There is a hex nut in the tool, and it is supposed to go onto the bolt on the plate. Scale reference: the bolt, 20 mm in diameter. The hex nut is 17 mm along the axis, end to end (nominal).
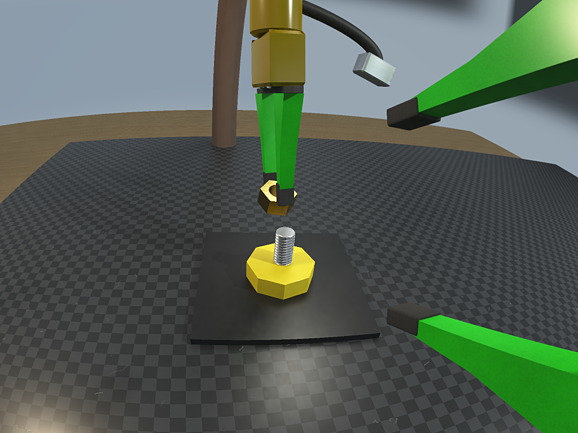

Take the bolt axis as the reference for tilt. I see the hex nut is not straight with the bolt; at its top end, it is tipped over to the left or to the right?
It is tipped to the right.
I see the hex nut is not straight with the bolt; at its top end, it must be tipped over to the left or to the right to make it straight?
It must be tipped to the left.
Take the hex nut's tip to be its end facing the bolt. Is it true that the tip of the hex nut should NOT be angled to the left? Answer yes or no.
yes
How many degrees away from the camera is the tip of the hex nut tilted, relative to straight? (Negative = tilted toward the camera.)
13°
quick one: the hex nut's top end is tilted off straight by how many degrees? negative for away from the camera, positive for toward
+13°
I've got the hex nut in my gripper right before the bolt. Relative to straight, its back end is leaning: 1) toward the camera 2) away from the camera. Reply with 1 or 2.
1
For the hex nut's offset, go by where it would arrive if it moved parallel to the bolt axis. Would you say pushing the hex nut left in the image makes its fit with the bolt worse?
Yes
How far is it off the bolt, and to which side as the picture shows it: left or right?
12.7 mm to the left
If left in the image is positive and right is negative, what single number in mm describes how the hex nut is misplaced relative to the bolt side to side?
+12.7 mm
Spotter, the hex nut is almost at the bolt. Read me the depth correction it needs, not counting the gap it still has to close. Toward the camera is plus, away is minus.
+16.3 mm
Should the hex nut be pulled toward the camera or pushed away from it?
pulled
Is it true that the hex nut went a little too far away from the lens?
Yes
